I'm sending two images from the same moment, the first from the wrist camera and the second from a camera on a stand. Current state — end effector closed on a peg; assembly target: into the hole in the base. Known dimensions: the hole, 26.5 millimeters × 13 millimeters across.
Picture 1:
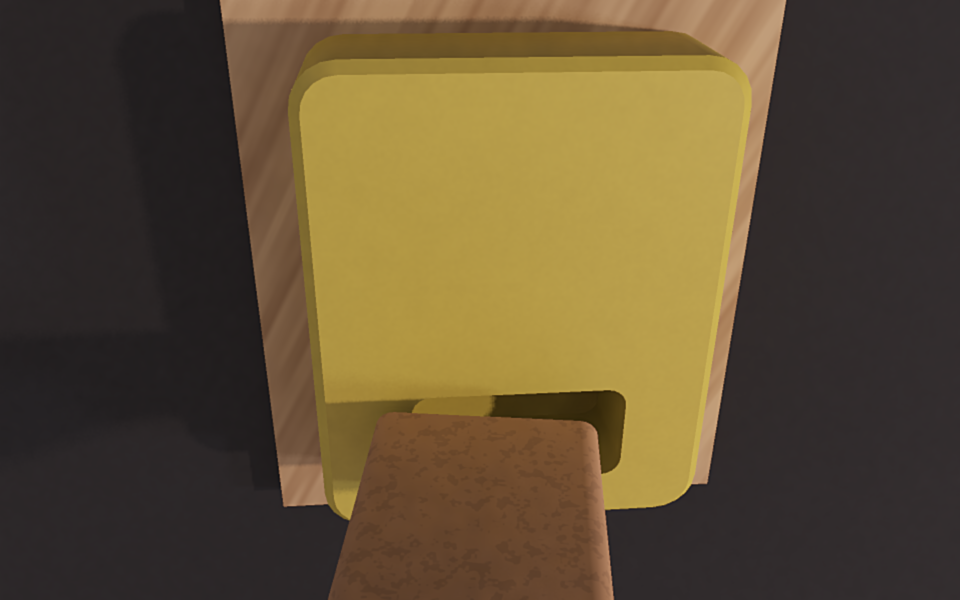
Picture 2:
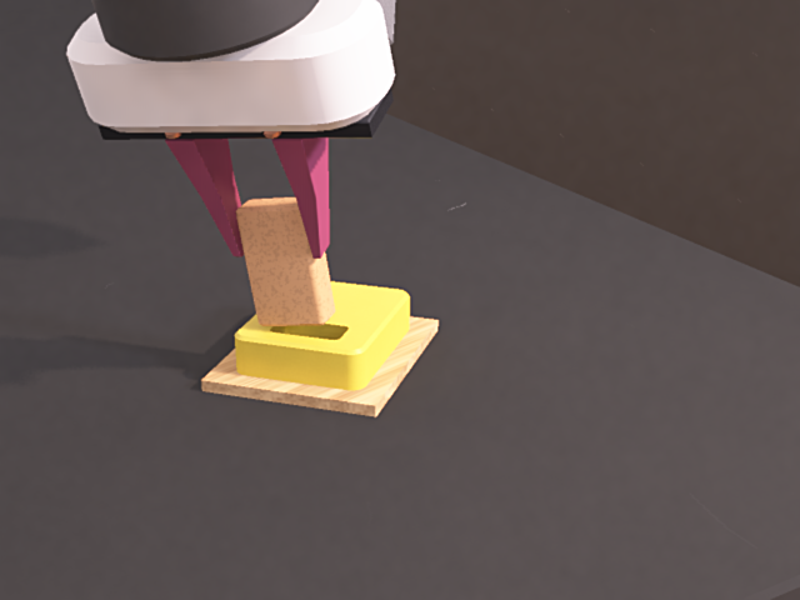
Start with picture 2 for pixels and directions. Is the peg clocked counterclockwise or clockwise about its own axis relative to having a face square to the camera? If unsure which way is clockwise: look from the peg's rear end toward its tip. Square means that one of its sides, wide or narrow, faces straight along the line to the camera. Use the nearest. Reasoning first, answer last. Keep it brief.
Across its tip, its midline runs from (267, 320) to (328, 319)
Square to the camera, that would run from (264, 326) to (330, 313)
So it's rolled about 27° clockwise
Answer: Clockwise

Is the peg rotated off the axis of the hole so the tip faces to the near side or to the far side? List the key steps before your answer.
If it were straight, the peg would be seen about 67° from end-on
It's seen about 70° from end-on
Its rear end leans 70 - 67 = 3° to the far side, so its tip points to the near side
Answer: Near side

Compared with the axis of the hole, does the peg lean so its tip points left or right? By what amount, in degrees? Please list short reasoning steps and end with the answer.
Tip at (297, 320)
30 mm back along its center line: (282, 240)
If it were straight, that would be at (294, 240)
The difference has a component of 12.5 px left
At about 2.91 px/mm, that's 12.5 / 2.91 = 4.3 mm
Its rear end leans asin(4.3 / 30) = 8° that way, so its tip points right
Answer: 8 degrees right

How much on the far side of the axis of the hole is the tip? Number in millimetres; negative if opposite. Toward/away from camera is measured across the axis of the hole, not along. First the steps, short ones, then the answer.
Picture 2: tip at (297, 320), hole at (309, 329)
Picture 1: tip at (486, 453), hole at (519, 437)
Let g be the gap along the axis, d the offset away from picture 2's camera, and s the offset to the right in picture 2
s ≈ -4.1 mm
In picture 2 it looks 3.4 mm out along the axis: 0.92 g + 0.4 d = 3.4
In picture 1 it looks 1.1 mm out along the axis: 0.6 g - 0.78 d - 0.15 s = 1.1
Solving: g = 3.0 mm, d = 1.7 mm
Answer: 1.7

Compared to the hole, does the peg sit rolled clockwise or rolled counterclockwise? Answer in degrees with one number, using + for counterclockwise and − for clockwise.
0
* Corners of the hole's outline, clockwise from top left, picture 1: (411, 398), (627, 389), (619, 473), (414, 484)
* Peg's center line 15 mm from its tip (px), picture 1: (478, 542)
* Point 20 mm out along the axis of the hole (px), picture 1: (544, 552)
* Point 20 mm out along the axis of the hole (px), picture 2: (307, 276)
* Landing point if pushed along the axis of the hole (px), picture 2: (297, 327)
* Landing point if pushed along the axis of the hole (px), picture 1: (483, 439)

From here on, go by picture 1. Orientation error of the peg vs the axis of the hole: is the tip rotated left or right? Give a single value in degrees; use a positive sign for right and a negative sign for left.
9

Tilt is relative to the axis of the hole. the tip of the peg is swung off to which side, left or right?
right
